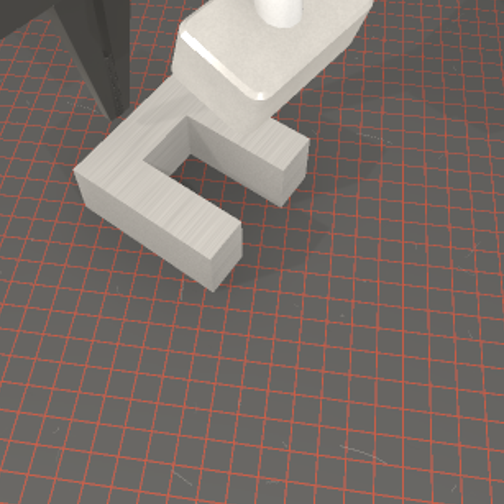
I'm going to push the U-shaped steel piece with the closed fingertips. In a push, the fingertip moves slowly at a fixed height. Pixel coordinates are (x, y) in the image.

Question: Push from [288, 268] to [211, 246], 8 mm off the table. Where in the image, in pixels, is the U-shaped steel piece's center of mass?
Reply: [187, 168]

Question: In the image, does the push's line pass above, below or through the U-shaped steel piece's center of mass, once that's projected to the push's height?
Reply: Below it

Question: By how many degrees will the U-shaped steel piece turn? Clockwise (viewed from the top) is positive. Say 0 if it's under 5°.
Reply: 12
